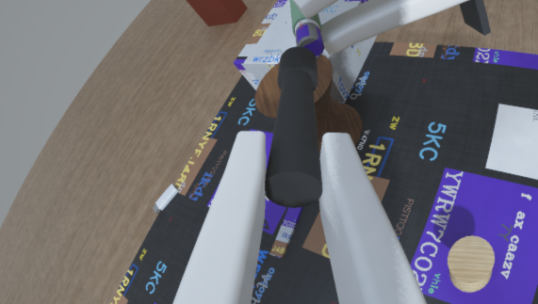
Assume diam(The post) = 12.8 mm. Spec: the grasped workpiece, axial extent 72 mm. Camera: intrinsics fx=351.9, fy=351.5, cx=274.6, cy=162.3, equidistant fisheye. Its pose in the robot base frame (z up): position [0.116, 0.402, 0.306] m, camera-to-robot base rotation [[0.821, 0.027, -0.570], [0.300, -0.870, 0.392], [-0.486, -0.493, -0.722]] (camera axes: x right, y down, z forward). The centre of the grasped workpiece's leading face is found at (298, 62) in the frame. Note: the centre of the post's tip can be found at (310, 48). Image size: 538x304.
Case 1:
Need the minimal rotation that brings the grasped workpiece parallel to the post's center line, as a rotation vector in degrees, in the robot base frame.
[1, 1, 4]

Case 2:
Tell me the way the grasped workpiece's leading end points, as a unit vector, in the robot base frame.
[-0.34, 0.93, -0.15]

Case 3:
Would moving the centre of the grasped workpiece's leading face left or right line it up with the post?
right

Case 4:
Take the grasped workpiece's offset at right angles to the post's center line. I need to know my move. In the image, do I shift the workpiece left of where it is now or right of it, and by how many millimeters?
Right of it, 6 mm

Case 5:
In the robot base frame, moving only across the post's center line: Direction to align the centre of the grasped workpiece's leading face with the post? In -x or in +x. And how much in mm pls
6 mm +x

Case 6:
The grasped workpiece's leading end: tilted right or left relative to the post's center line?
right

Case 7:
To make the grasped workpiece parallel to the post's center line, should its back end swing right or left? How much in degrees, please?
4° right

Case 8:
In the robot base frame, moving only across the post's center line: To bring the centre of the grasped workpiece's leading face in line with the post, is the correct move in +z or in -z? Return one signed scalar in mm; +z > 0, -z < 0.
0

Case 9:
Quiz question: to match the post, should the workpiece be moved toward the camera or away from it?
Toward it

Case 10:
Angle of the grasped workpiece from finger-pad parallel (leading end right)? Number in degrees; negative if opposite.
4

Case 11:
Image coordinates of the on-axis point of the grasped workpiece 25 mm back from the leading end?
(297, 95)

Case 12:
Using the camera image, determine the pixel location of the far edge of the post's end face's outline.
(311, 58)

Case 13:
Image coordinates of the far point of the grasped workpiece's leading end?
(300, 77)

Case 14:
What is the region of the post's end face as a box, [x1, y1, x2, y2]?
[298, 38, 322, 58]

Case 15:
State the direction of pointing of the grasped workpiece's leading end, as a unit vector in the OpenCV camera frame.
[0.07, -0.74, 0.67]

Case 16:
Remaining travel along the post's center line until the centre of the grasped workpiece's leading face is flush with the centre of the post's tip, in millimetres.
6 mm

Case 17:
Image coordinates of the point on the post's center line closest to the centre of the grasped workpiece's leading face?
(311, 55)

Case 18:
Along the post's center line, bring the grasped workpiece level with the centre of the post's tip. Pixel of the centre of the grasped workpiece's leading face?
(297, 55)
